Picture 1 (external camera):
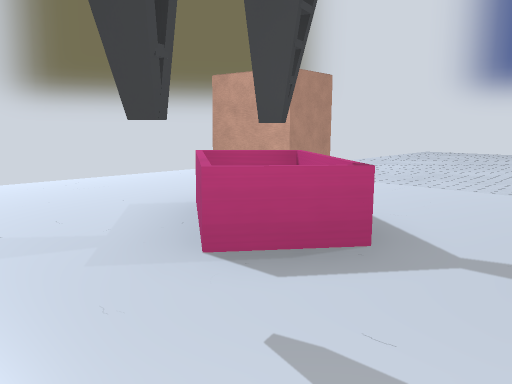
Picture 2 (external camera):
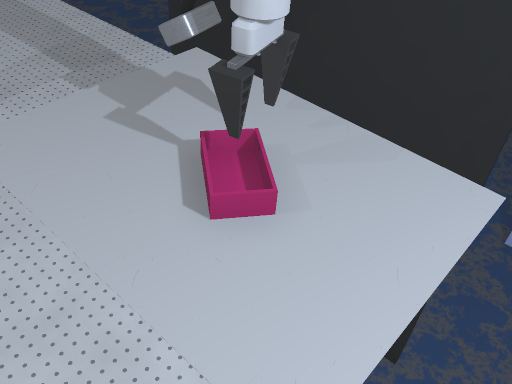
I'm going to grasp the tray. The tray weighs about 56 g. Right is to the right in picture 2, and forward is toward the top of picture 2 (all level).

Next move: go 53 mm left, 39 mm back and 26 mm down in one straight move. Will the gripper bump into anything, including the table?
Yes
